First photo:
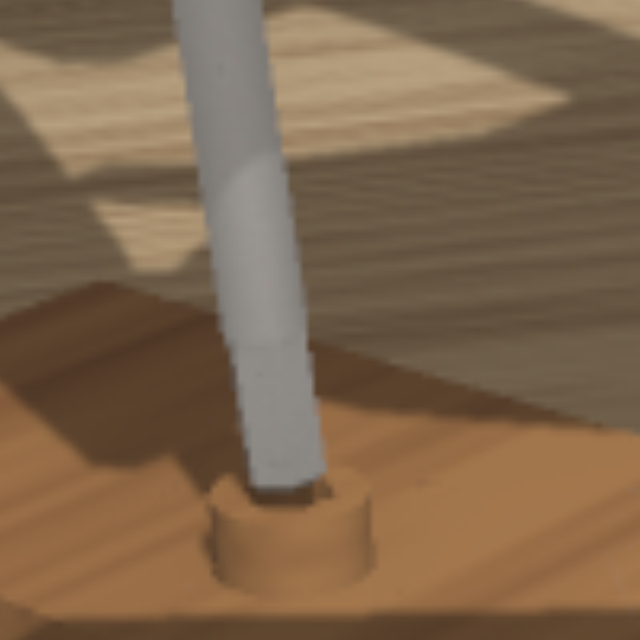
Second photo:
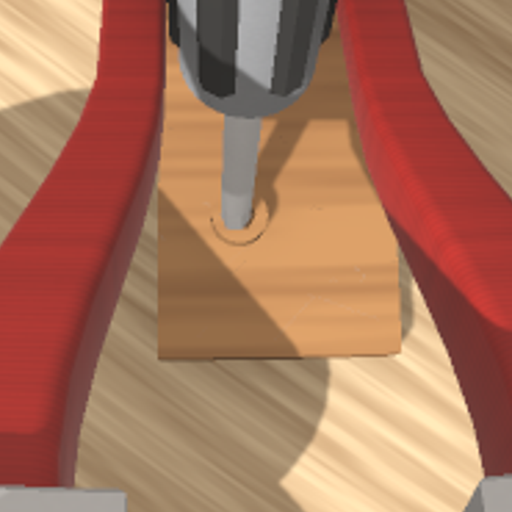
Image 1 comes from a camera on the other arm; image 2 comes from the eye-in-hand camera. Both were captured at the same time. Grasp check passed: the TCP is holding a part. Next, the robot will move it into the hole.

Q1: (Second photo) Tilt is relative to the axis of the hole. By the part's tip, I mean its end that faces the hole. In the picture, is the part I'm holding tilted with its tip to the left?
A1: No
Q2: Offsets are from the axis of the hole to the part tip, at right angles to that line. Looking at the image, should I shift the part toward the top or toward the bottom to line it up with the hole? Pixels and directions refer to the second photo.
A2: Shift it toward the top of the image.
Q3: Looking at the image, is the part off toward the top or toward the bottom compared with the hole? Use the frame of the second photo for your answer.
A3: It's off toward the bottom of the image.
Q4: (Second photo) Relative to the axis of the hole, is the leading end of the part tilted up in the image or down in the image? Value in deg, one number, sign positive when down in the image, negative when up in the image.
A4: 5
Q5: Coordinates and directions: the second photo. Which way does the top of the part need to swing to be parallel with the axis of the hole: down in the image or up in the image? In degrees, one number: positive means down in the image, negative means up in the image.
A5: 5
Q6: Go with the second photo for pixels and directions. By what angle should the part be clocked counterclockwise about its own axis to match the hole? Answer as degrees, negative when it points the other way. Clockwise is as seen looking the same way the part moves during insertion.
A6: 7
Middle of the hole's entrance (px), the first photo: (289, 491)
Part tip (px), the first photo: (287, 477)
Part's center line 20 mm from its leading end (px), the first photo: (243, 179)
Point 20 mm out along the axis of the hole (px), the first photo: (272, 199)
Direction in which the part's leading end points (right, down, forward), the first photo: [0.12, 0.94, 0.32]
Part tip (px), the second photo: (235, 217)
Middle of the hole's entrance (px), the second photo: (239, 214)
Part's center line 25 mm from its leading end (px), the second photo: (238, 174)
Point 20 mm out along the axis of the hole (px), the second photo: (246, 191)
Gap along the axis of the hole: 1.6 mm
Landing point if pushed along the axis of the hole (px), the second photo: (234, 219)
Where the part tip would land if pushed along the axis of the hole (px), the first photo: (289, 500)
